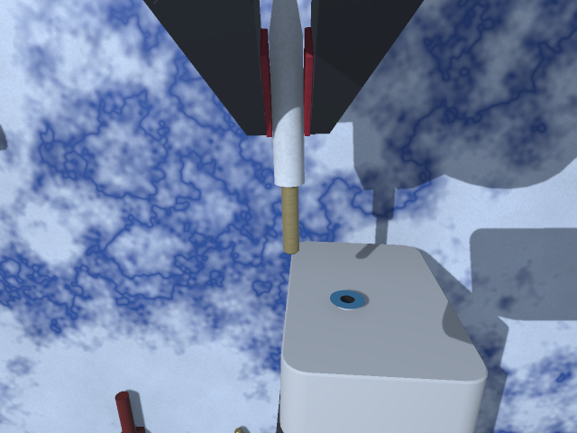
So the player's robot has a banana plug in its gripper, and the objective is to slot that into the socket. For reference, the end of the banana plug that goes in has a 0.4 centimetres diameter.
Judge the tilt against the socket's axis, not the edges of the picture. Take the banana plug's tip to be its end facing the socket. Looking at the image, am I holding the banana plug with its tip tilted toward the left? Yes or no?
No
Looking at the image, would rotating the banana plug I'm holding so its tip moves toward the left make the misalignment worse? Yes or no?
No
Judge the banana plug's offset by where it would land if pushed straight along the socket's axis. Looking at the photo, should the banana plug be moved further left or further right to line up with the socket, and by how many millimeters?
Further right, 15.6 mm
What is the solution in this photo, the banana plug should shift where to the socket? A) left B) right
B
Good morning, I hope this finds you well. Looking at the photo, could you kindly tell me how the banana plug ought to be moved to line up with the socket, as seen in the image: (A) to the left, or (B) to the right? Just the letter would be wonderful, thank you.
B
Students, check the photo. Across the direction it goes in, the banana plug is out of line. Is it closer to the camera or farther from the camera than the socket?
Closer
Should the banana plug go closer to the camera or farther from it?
Farther
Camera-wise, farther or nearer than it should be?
Nearer
